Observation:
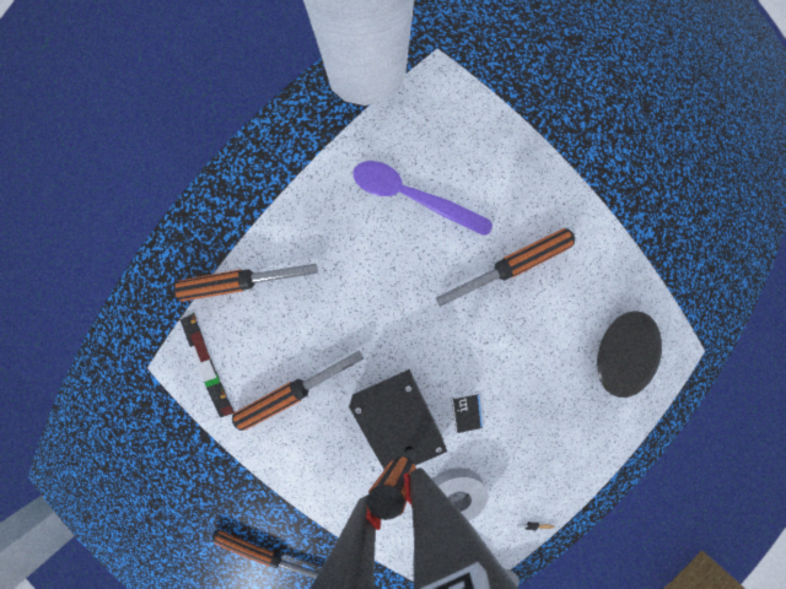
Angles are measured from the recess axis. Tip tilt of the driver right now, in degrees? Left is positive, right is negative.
-6°
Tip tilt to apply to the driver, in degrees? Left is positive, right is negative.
+6°
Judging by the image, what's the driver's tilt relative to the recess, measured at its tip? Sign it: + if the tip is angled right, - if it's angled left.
6°
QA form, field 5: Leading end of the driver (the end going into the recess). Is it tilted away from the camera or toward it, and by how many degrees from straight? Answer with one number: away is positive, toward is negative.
19°
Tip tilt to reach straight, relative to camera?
19° toward the camera.
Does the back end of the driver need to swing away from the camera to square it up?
Yes
